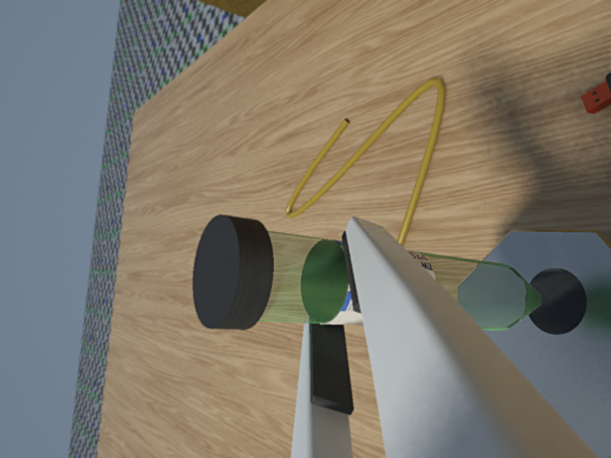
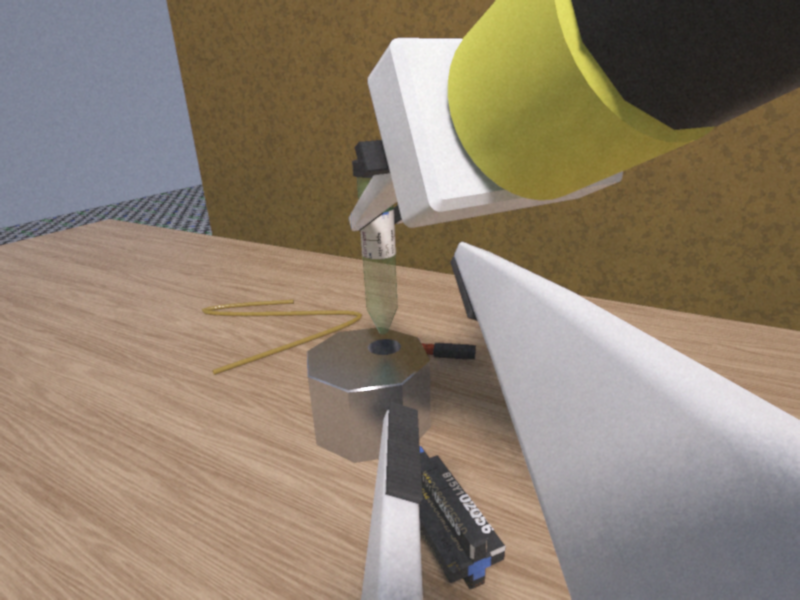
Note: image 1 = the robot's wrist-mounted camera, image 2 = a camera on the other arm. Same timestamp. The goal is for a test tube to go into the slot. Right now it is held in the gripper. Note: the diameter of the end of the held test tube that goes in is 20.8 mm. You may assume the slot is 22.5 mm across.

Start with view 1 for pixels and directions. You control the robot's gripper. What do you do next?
It's lined up and straight, so guide it straight in.
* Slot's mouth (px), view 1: (554,301)
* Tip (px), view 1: (534,300)
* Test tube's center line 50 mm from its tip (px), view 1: (423,289)
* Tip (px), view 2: (383,332)
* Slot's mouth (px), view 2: (384,346)
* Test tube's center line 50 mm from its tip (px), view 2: (379,262)
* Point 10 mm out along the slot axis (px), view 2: (383,333)
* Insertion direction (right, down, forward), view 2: [0.04, 0.92, 0.40]
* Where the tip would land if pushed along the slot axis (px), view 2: (384,347)
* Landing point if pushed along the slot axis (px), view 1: (554,301)
